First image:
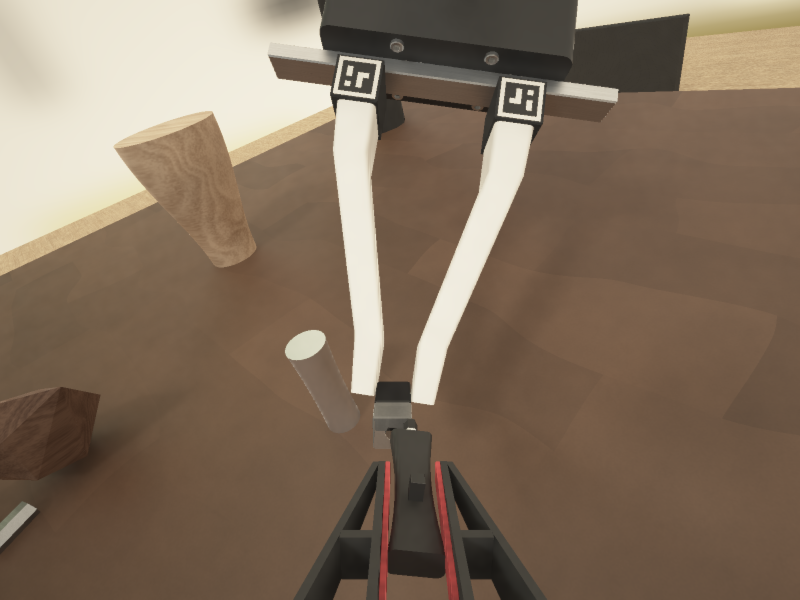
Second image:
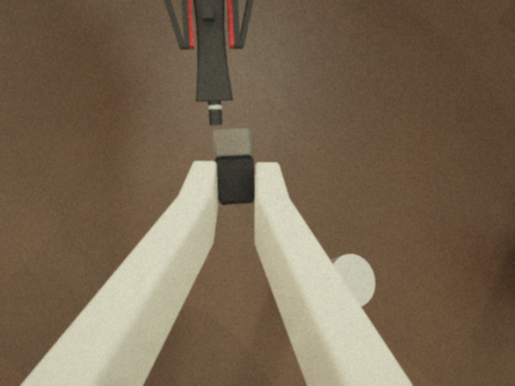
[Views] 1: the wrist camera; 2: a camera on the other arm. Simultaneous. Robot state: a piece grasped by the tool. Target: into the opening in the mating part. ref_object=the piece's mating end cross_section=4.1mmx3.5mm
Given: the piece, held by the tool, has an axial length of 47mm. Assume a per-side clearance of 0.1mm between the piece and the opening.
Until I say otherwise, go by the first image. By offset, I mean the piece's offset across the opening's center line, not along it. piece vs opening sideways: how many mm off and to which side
5.3 mm, right

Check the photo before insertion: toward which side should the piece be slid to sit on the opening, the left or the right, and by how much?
The left, 5.3 mm

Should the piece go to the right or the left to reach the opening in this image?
The left

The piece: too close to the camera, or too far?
Too close
